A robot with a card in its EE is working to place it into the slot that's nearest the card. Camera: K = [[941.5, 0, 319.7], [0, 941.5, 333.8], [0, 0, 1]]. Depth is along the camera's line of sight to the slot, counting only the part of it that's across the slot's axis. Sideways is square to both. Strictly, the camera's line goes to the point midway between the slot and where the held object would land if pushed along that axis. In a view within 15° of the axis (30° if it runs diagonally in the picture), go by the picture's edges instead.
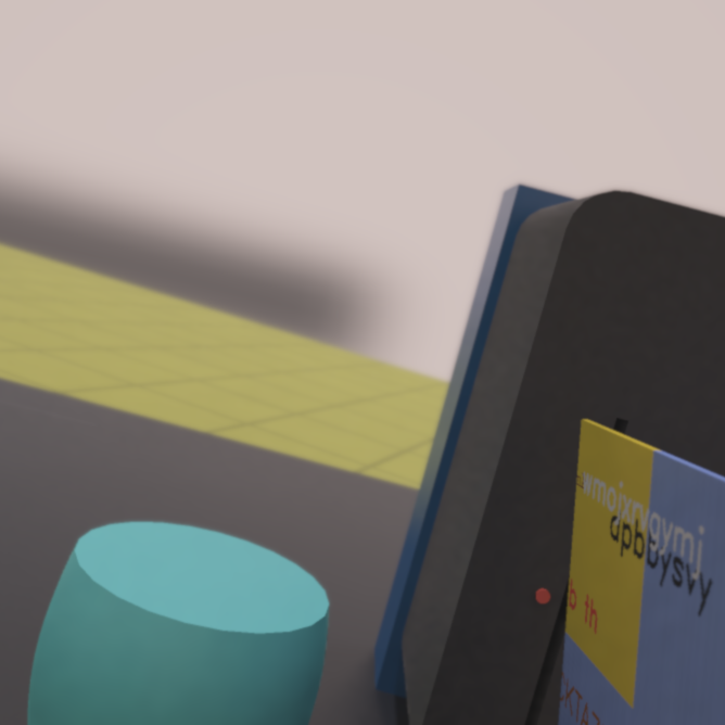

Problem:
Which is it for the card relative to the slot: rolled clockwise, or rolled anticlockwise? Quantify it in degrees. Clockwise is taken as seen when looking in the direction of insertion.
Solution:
anticlockwise, 12 deg
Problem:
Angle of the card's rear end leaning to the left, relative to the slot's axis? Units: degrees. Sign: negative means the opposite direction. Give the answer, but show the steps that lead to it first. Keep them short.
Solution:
Leading end at (569, 617)
20 mm back along its center line: (627, 680)
If it were straight, that would be at (607, 684)
The difference has a component of 19.4 px to the right
At about 8.84 px/mm, that's 19.4 / 8.84 = 2.2 mm
Its rear end leans asin(2.2 / 20) = 6° that way, so its leading end points to the left
Final answer: -6
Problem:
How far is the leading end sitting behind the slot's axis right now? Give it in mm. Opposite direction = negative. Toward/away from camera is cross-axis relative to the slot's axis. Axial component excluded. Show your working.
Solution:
Leading end at (569, 617), slot at (567, 602)
Gap along the axis ≈ 7.3 mm
Pushed straight in, it lands at (558, 598)
Its miss has a component of 8.2 px toward the viewer
Scale that way ≈ 6.89 px/mm
Offset = 8.2 / 6.89 = 1.2 mm
Final answer: -1.2
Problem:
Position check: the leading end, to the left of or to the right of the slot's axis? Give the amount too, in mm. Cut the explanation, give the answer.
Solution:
left, 0.8 mm
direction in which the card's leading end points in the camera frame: [-0.07, -0.06, 1.00]
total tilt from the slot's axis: 7 deg
